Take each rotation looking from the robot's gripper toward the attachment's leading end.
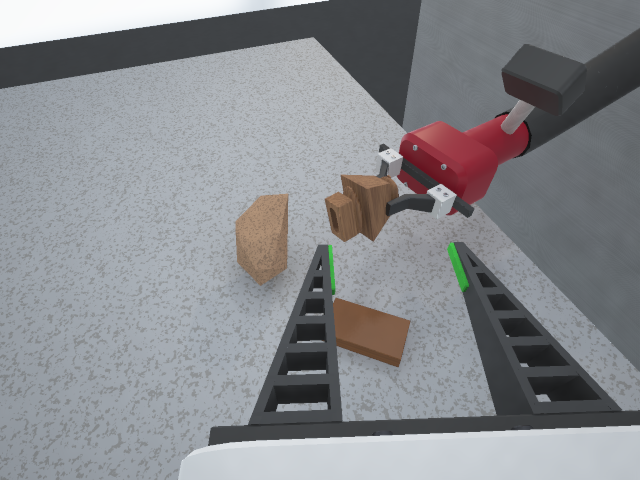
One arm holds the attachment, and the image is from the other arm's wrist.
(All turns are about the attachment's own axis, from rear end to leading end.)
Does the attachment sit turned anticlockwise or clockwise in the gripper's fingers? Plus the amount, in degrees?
14° clockwise
